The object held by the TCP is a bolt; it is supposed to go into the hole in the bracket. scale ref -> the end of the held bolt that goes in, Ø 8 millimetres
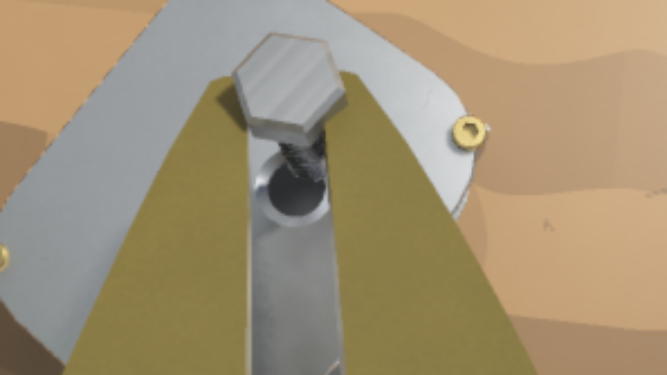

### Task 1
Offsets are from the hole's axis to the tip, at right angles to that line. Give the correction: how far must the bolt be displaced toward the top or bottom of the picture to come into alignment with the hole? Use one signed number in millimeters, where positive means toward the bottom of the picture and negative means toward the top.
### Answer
+2.2 mm

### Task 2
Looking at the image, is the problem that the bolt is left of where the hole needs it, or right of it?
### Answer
It's right of it.

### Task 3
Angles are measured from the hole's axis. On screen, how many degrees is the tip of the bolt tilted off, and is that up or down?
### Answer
4°, down

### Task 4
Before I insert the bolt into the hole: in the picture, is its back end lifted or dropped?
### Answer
Lifted
